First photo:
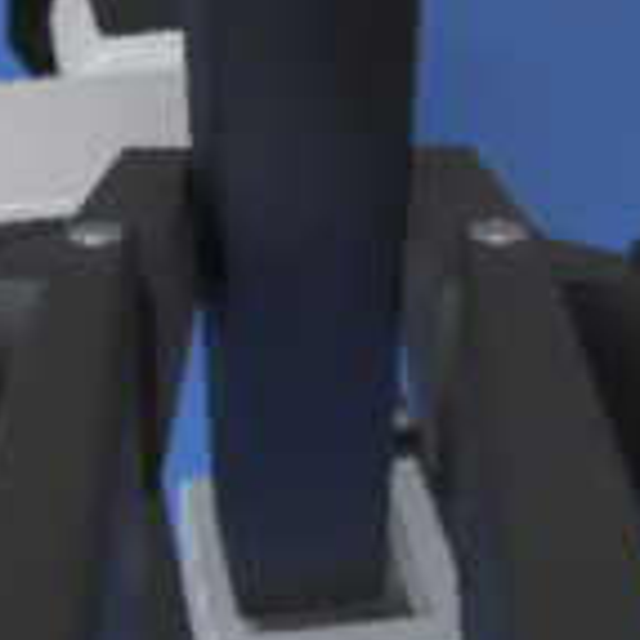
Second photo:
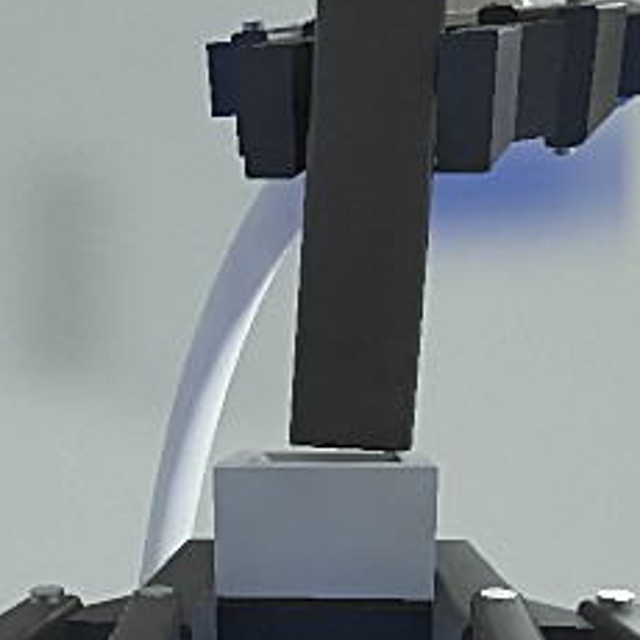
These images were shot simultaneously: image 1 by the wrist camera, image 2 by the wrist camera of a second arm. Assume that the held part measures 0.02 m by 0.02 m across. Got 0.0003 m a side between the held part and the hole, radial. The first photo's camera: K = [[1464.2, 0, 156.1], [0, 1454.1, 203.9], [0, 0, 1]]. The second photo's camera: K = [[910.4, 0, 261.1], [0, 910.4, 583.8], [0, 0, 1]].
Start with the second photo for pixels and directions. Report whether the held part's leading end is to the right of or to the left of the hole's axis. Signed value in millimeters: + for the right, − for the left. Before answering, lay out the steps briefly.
Leading end at (348, 447), hole at (326, 456)
Gap along the axis ≈ 1.6 mm
Pushed straight in, it lands at (348, 456)
Its miss has a component of 21.3 px to the right
Scale that way ≈ 5.82 px/mm
Offset = 21.3 / 5.82 = 3.7 mm
Answer: 3.7
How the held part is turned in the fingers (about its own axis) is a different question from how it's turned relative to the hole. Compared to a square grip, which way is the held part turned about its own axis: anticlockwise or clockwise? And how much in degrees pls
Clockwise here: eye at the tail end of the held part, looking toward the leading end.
anticlockwise, 12°
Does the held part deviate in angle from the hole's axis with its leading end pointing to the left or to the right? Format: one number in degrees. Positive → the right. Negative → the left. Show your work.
Leading end at (348, 447)
50 mm back along its center line: (369, 141)
If it were straight, that would be at (352, 131)
The difference has a component of 17.6 px to the right
At about 6.19 px/mm, that's 17.6 / 6.19 = 2.8 mm
Its tail end leans asin(2.8 / 50) = 3° that way, so its leading end points to the left
Answer: -3
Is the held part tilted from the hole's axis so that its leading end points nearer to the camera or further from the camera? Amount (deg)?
nearer, 6°
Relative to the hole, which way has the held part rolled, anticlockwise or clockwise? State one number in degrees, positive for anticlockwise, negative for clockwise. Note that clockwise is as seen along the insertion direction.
2
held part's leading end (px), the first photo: (296, 548)
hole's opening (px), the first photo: (323, 555)
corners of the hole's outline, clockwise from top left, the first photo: (236, 508), (379, 494), (416, 606), (261, 622)
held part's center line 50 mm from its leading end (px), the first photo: (295, 282)
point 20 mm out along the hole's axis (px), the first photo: (329, 448)
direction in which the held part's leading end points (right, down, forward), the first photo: [0.07, 0.76, 0.64]
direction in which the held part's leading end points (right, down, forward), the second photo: [-0.06, 0.99, 0.11]
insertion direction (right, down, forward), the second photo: [0.01, 0.98, 0.21]
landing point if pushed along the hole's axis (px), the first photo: (296, 556)
